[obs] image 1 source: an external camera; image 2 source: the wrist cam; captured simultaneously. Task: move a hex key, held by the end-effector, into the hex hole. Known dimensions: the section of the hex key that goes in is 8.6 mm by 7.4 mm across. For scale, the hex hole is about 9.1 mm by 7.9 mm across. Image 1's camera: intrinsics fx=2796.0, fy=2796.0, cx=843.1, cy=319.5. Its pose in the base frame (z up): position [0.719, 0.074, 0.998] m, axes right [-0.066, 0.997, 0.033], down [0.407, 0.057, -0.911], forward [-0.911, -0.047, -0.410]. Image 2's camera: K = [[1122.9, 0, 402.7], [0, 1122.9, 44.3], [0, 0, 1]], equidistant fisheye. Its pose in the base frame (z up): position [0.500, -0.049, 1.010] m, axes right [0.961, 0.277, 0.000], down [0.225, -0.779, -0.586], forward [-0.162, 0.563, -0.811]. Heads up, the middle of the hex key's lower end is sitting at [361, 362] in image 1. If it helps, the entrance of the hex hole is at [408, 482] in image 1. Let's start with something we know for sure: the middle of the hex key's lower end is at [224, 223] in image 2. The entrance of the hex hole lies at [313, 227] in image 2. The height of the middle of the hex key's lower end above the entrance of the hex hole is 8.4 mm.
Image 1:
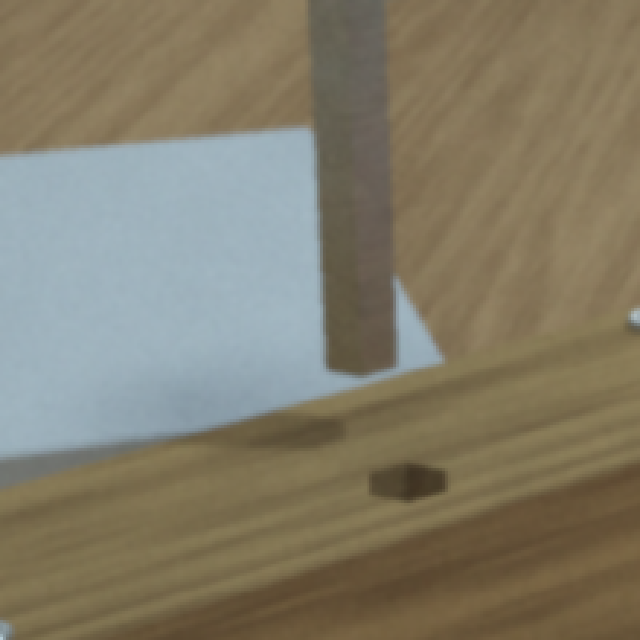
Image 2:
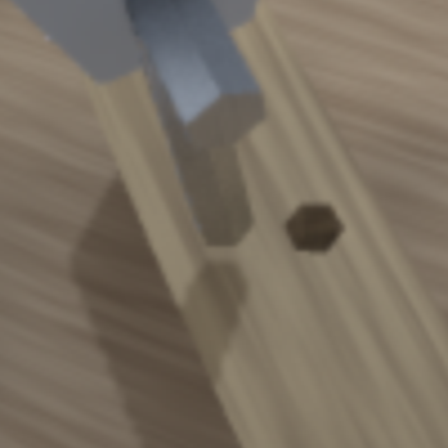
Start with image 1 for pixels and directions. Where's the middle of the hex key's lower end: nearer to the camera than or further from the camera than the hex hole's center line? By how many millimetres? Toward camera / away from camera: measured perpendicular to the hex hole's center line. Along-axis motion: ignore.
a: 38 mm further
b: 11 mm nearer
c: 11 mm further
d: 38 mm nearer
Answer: c

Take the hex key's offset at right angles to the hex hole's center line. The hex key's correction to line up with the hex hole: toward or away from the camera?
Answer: Toward

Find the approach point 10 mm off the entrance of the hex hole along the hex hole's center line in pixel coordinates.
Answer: [405, 394]

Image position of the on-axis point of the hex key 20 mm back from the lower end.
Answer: [353, 185]

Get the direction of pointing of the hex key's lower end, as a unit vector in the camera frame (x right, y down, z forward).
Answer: [-0.03, 0.91, 0.41]

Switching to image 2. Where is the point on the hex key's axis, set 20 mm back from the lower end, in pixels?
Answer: [202, 150]

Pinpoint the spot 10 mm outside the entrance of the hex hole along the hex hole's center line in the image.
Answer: [308, 195]

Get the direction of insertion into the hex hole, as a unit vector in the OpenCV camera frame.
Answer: [0.00, 0.59, 0.81]

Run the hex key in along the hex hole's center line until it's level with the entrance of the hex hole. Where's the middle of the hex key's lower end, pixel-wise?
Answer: [232, 249]

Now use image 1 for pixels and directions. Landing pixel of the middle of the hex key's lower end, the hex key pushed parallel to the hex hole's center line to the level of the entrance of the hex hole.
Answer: [364, 434]

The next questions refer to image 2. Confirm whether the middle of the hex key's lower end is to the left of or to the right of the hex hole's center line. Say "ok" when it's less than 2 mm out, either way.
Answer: Left

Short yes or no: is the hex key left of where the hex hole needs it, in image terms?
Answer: Yes
